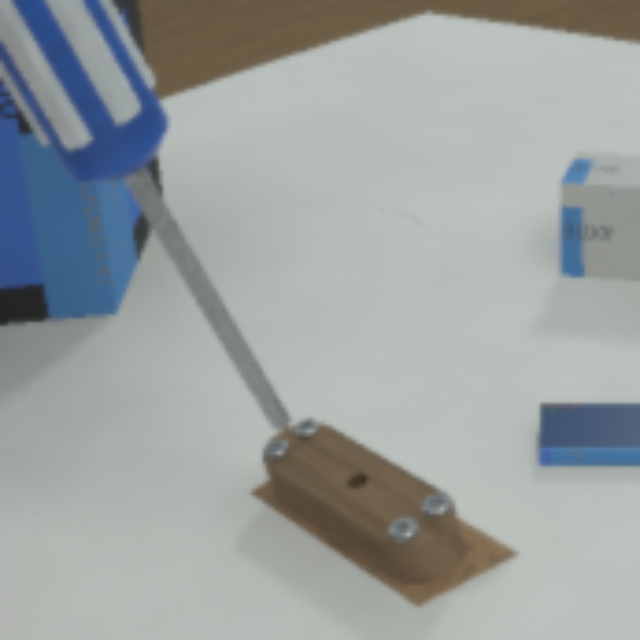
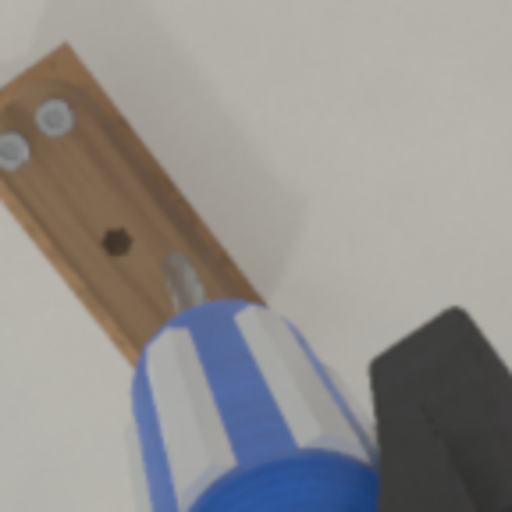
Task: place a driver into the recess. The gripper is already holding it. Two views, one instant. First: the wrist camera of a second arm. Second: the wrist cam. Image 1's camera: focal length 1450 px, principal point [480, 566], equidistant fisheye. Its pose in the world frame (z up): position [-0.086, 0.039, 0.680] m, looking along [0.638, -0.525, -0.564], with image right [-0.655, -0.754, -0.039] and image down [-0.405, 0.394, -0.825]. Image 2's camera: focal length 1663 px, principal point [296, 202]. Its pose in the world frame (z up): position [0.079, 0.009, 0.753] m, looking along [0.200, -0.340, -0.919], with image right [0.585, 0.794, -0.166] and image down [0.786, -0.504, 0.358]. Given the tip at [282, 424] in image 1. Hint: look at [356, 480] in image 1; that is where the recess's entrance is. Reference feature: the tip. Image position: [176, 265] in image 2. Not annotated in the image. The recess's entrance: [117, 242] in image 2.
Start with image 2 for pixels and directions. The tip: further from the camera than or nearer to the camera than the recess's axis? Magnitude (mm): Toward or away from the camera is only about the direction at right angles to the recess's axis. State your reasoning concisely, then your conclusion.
Image 2: tip at [176, 265], recess at [117, 242]
Image 1: tip at [282, 424], recess at [356, 480]
Let g be the gap along the axis, d the offset away from image 2's camera, and s the offset to the right in image 2
s ≈ 8.8 mm
In image 2 it looks 0.1 mm out along the axis: 0.29 g + 0.96 d - 0.06 s = 0.1
In image 1 it looks 14.5 mm out along the axis: 0.8 g + 0.54 d + 0.27 s = 14.5
Solving: g = 18.5 mm, d = -4.9 mm
Answer: nearer, 4.9 mm

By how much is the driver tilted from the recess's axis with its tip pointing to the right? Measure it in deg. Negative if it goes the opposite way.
-6

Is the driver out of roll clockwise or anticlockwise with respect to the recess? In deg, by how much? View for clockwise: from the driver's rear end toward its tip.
Unclear from this view: somewhere between 16° clockwise and 16° anticlockwise. I'd look again from closer, or from another side.

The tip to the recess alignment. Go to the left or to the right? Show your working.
Tip at [176, 265], recess at [117, 242]
Gap along the axis ≈ 18.3 mm
Pushed straight in, it lands at [184, 230]
Its miss has a component of 60.2 px to the right
Scale that way ≈ 6.83 px/mm
Offset = 60.2 / 6.83 = 8.8 mm
Answer: left

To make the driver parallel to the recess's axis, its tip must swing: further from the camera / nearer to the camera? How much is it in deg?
nearer, 8°

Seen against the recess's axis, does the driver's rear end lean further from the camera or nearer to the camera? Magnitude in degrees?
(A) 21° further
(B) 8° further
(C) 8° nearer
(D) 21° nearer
C

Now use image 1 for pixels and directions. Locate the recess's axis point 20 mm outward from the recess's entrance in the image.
[330, 399]

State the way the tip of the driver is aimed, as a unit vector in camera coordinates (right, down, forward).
[0.32, 0.62, 0.71]

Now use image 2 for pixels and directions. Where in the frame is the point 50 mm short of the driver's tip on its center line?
[210, 353]

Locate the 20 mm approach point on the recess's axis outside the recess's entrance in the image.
[102, 282]

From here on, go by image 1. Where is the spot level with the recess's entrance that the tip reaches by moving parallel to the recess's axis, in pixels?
[308, 497]
